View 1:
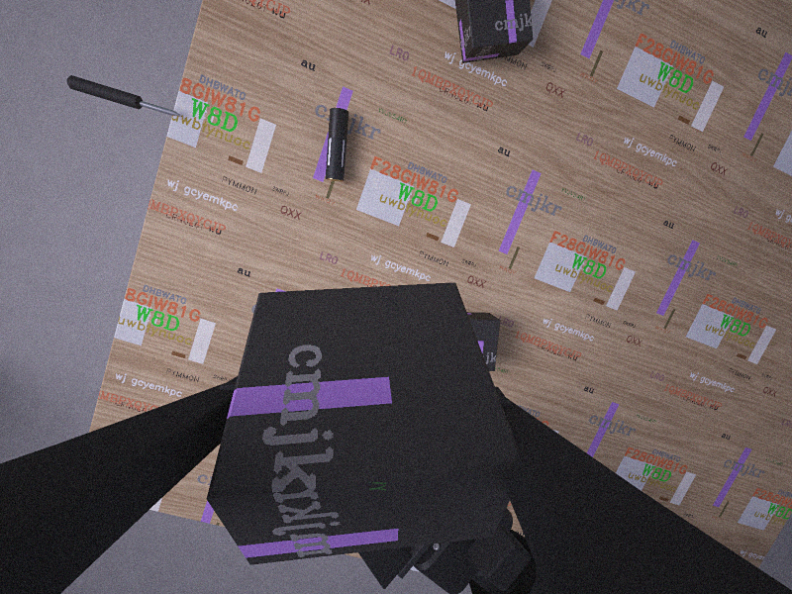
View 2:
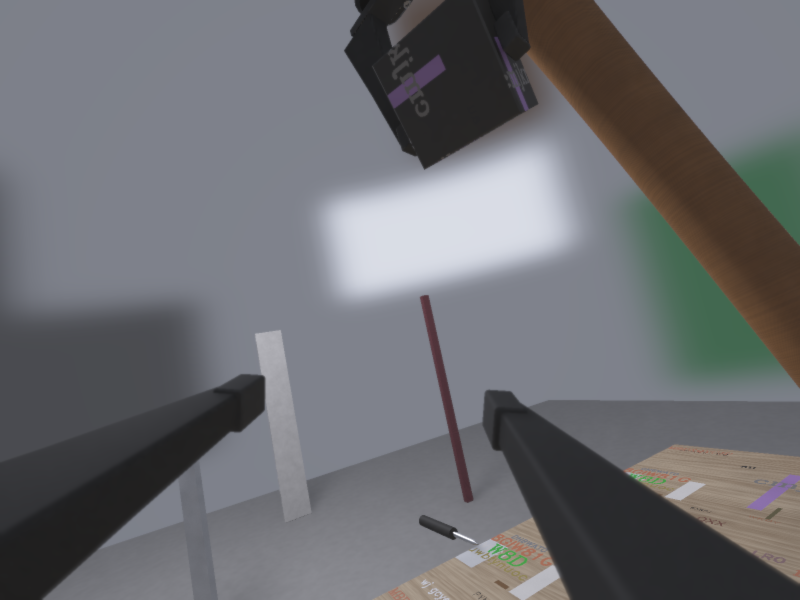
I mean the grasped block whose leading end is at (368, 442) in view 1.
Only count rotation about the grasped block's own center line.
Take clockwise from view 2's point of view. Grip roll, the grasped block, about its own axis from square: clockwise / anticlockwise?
clockwise

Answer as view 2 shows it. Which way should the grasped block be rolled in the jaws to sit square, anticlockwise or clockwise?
anticlockwise

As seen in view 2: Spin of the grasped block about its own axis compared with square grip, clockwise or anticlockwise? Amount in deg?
clockwise, 10°

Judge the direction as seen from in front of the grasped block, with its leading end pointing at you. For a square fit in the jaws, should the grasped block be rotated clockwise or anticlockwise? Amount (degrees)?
anticlockwise, 10°
